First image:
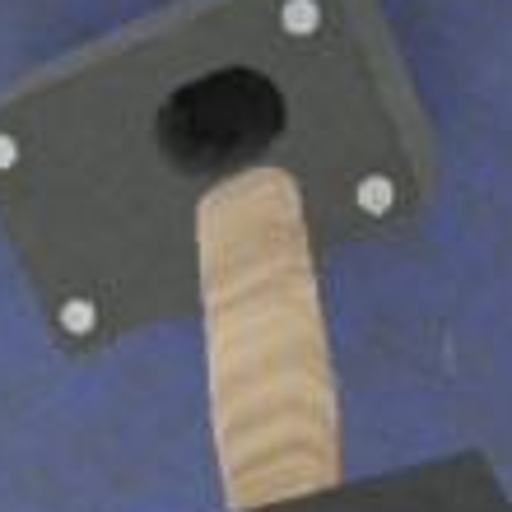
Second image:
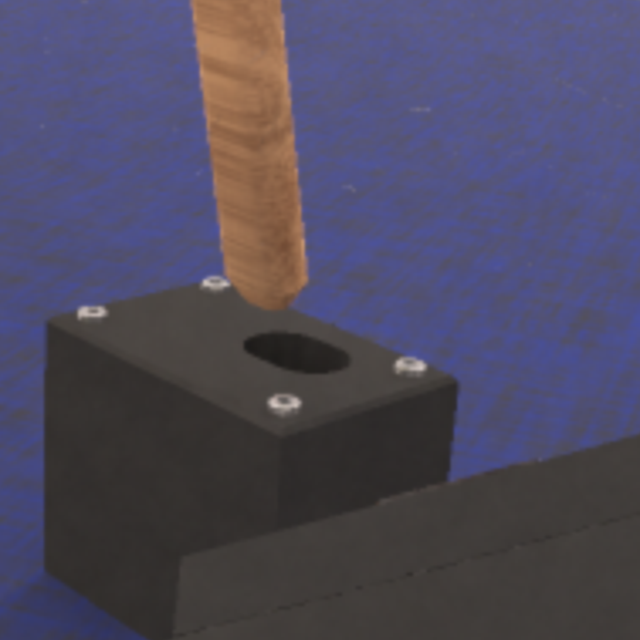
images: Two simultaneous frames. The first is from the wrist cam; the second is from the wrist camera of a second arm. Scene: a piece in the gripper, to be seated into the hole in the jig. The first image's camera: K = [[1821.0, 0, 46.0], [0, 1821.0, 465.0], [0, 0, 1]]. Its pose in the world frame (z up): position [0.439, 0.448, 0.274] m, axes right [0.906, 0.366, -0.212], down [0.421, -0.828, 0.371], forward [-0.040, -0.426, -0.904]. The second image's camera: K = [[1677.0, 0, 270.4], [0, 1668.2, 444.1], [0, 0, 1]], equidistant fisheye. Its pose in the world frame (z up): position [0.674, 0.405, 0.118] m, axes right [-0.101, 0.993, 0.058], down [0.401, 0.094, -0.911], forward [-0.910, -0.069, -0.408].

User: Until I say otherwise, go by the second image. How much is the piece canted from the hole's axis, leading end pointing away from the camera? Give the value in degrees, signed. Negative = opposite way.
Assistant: 13

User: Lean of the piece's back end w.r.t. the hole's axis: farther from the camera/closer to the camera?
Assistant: Closer

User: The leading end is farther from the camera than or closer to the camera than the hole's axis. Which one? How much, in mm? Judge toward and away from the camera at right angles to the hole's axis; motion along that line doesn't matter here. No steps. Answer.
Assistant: 6.9 mm closer

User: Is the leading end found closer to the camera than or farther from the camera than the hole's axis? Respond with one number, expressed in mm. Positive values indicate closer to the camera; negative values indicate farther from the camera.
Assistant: 6.9

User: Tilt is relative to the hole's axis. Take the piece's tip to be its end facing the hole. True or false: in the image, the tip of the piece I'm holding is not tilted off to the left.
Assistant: True
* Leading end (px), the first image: (245, 192)
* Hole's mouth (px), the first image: (219, 123)
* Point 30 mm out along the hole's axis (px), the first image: (189, 172)
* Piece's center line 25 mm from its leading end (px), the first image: (257, 282)
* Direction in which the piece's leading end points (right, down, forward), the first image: [0.03, -0.56, 0.83]
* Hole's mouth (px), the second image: (297, 352)
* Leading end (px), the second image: (268, 298)
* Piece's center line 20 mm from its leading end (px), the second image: (255, 181)
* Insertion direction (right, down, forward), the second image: [-0.06, 0.91, 0.41]
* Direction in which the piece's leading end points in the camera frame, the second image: [0.09, 0.79, 0.60]
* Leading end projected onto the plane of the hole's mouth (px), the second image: (264, 366)
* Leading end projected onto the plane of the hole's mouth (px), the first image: (254, 173)

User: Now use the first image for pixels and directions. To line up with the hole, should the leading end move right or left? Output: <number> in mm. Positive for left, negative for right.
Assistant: 5.0

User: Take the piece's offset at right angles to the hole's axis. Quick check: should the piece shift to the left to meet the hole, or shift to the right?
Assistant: It should shift to the left.

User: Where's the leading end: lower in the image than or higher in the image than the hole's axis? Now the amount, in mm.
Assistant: 6.7 mm lower

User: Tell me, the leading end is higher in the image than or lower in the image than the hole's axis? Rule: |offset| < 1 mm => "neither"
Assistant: Lower

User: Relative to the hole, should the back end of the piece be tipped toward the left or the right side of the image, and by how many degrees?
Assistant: Toward the left side, 10 degrees
